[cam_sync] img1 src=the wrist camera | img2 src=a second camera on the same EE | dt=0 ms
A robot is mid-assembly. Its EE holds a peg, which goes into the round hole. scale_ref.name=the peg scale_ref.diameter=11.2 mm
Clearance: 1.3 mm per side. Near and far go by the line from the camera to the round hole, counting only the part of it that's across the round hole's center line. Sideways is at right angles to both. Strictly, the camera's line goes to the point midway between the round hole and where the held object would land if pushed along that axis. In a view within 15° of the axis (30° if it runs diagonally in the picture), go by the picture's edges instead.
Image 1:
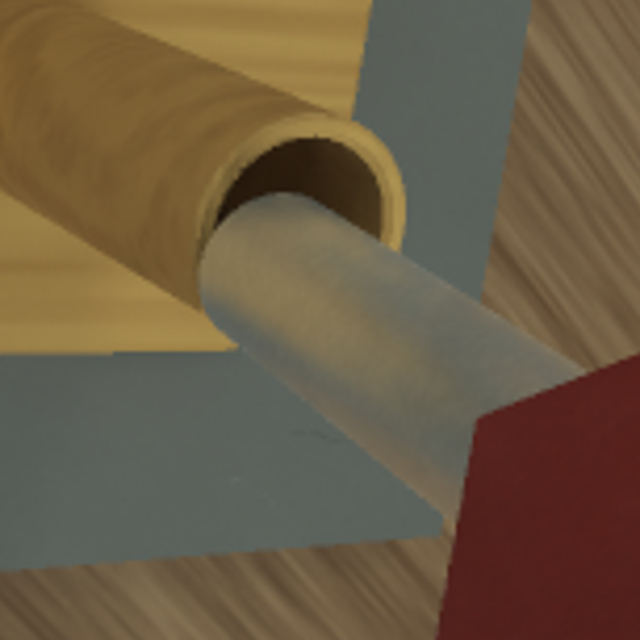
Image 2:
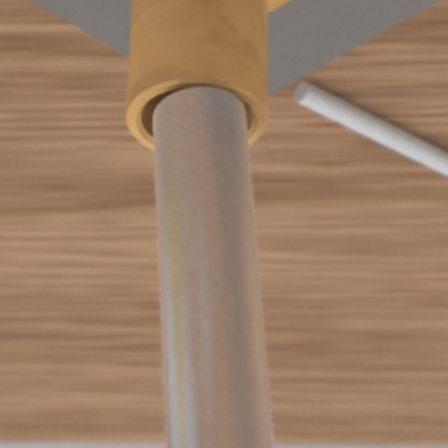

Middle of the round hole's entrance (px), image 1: x=304, y=231
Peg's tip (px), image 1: x=274, y=269
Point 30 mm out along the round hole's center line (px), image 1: x=526, y=344
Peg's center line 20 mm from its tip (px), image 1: x=386, y=350
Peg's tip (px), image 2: x=199, y=117
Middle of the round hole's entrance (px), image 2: x=196, y=122
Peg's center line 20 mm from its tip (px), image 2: x=208, y=257
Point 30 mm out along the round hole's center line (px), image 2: x=191, y=345
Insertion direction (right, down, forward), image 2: [0.04, -0.90, 0.43]
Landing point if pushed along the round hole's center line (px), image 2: x=199, y=105
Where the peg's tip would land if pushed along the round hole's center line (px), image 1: x=262, y=263
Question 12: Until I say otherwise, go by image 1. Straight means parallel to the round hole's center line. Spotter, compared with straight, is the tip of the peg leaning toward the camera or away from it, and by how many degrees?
Away from the camera, 5°
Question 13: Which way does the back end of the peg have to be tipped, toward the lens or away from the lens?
Away from the lens
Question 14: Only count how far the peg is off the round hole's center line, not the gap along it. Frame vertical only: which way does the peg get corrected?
Toward the top
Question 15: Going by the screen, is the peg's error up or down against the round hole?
The error is down on the screen.
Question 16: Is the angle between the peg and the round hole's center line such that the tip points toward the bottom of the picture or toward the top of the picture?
Up
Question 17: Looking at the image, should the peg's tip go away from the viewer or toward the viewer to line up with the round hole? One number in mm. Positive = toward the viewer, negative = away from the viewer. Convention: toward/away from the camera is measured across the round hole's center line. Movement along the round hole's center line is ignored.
-2
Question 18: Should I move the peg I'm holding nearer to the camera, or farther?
I should move it farther.
